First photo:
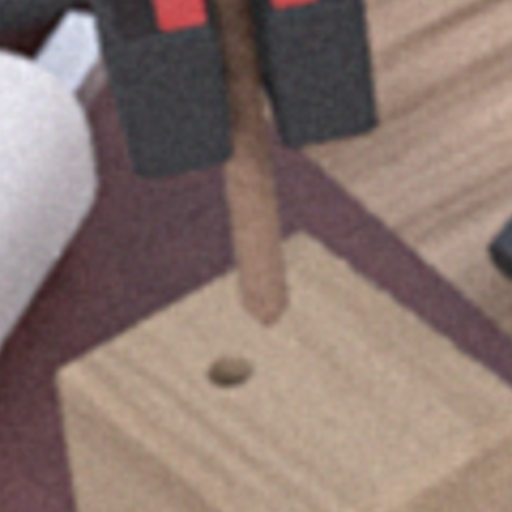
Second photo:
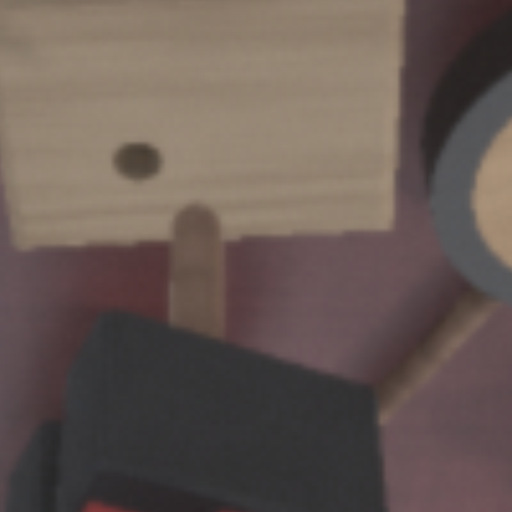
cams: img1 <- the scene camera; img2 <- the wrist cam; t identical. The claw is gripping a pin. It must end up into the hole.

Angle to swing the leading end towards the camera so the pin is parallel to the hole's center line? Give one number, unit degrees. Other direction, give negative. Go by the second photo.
0
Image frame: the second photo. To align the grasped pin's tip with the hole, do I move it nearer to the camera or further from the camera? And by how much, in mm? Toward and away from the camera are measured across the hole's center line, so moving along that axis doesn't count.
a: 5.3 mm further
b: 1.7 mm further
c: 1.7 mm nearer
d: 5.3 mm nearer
b
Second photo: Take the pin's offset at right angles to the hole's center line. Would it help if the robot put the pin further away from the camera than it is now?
Yes
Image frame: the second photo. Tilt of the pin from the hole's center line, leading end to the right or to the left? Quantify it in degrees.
1 deg right
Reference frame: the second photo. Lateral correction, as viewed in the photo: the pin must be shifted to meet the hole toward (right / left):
Left
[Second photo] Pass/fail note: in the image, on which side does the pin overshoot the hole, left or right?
Right
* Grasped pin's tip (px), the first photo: (268, 324)
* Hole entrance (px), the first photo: (229, 371)
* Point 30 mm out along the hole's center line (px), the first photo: (198, 115)
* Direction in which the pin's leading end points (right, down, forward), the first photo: [0.07, 0.84, 0.54]
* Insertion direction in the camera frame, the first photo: [0.05, 0.83, 0.56]
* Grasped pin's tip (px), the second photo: (196, 205)
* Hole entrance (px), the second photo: (138, 161)
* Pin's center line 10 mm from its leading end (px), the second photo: (196, 286)
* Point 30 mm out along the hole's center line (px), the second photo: (137, 411)
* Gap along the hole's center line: 8.0 mm
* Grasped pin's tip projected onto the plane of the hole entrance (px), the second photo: (194, 146)
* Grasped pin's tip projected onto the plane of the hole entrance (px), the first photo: (276, 391)
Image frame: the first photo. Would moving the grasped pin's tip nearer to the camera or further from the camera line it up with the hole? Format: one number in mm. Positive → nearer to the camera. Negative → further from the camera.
-3.5
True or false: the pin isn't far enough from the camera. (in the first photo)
True
